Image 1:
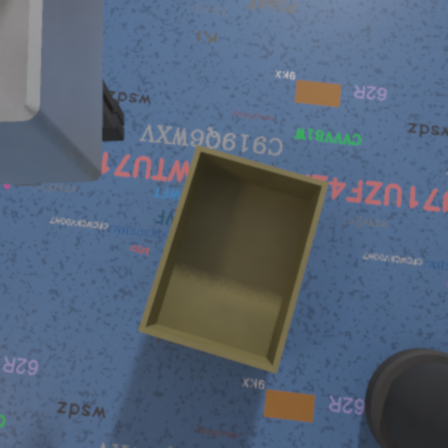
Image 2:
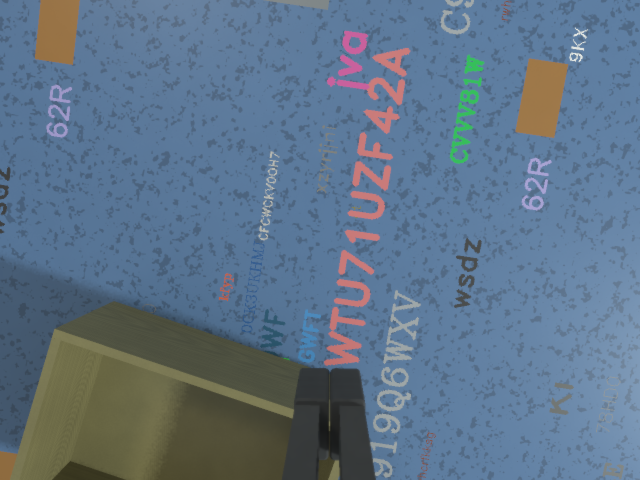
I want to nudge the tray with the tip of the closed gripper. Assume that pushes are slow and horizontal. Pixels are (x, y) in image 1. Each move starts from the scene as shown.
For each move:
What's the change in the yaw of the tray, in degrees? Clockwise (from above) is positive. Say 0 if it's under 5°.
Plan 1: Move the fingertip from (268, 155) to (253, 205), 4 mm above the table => 0
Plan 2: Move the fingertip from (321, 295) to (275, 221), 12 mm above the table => -26
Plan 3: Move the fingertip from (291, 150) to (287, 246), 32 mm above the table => 23
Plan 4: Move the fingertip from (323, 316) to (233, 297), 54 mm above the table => 24
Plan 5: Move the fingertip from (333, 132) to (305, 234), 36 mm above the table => 18
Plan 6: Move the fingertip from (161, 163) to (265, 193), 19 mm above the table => 35
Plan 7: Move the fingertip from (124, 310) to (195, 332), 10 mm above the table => -23
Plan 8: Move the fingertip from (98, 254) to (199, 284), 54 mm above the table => -19
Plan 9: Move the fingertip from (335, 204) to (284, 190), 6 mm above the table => -16
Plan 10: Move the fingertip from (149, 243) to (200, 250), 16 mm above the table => 0
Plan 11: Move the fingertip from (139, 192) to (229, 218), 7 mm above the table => 21
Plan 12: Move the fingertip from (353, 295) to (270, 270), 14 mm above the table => 0
